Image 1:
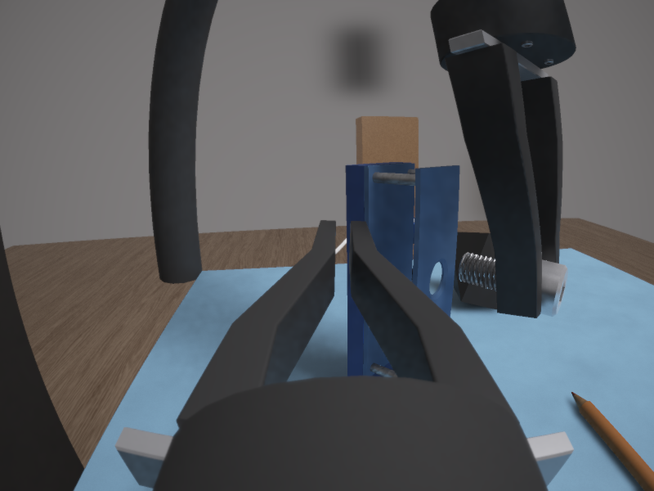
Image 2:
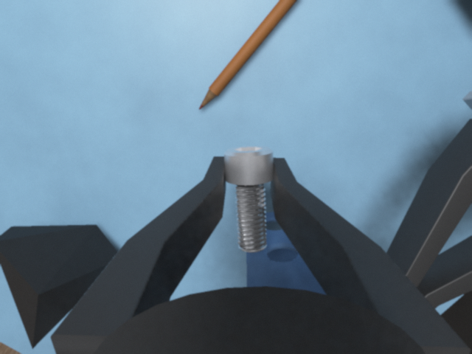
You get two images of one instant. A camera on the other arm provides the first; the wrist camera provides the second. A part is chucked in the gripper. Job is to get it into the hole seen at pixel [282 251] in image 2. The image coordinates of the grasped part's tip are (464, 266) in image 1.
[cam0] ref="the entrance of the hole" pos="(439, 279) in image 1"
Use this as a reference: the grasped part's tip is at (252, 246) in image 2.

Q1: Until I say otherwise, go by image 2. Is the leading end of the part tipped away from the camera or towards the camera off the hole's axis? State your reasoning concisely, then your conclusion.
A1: If it were straight, the part would be seen about 61° from end-on
It's seen about 63° from end-on
Its rear end leans 63 - 61 = 2° away from the camera, so its leading end points towards the camera
=> towards
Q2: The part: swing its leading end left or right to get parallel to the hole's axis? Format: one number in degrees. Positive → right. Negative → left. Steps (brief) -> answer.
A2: Leading end at (252, 246)
50 mm back along its center line: (248, 155)
If it were straight, that would be at (244, 156)
The difference has a component of 4.0 px right
At about 1.99 px/mm, that's 4.0 / 1.99 = 2.0 mm
Its rear end leans asin(2.0 / 50) = 2° that way, so its leading end points left
=> 2
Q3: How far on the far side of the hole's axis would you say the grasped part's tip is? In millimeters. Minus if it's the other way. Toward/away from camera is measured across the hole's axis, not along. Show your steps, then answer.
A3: Image 2: leading end at (252, 246), hole at (282, 251)
Image 1: leading end at (464, 266), hole at (439, 279)
Let g be the gap along the axis, d the offset away from image 2's camera, and s the offset to the right in image 2
s ≈ -15.9 mm
In image 2 it looks 3.5 mm out along the axis: 0.86 g + 0.5 d + 0.03 s = 3.5
In image 1 it looks -9.0 mm across the axis (down is positive): 0.94 d + 0.34 s = -9.0
Solving: g = 6.8 mm, d = -3.8 mm
=> -3.8
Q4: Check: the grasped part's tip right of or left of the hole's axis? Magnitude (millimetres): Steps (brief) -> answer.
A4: Leading end at (252, 246), hole at (282, 251)
Gap along the axis ≈ 6.7 mm
Pushed straight in, it lands at (253, 257)
Its miss has a component of 28.9 px left
Scale that way ≈ 1.81 px/mm
Offset = 28.9 / 1.81 = 16.0 mm
=> left, 16.0 mm
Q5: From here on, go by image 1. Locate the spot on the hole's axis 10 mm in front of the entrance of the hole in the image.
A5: (457, 283)
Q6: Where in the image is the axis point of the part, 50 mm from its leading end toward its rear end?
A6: (556, 290)
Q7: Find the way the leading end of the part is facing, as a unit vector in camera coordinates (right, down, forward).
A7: [-0.71, -0.20, 0.67]
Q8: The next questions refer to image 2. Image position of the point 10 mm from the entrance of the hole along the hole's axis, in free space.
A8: (281, 235)
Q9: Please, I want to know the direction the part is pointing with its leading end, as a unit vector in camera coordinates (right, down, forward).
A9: [0.05, 0.97, 0.24]
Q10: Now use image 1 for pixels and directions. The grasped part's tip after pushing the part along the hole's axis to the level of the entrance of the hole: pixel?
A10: (452, 264)
